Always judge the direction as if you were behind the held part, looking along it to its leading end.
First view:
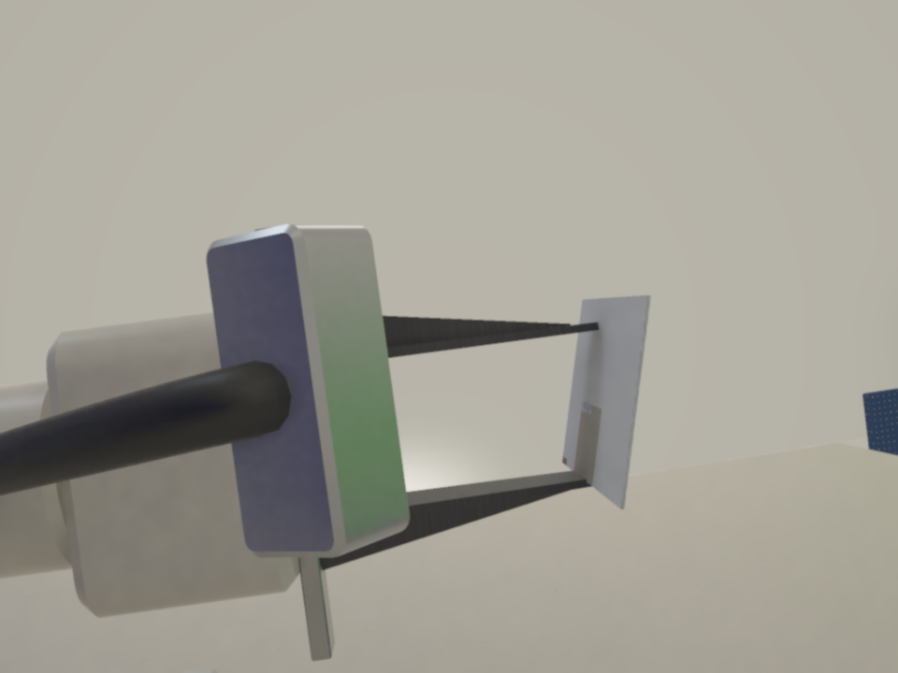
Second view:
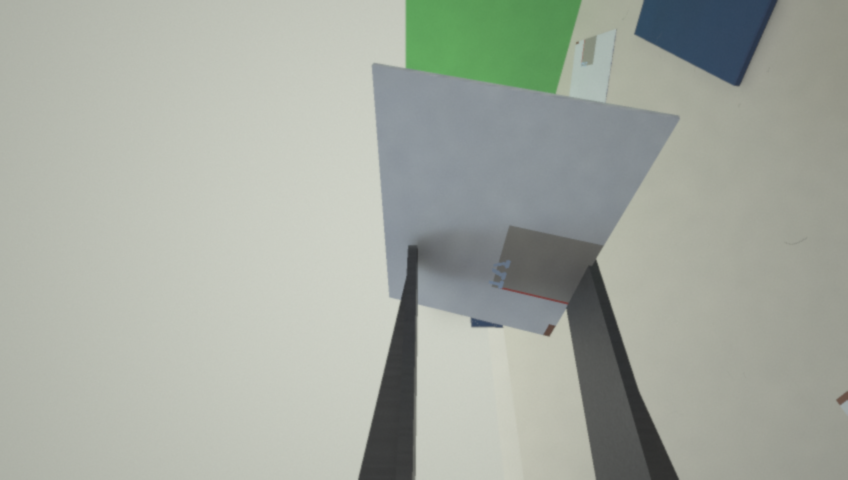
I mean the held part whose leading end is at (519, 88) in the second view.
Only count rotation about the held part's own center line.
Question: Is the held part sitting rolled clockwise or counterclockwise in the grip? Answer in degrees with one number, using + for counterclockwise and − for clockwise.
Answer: 14

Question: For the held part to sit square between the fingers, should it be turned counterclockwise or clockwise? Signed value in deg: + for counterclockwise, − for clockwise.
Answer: -14
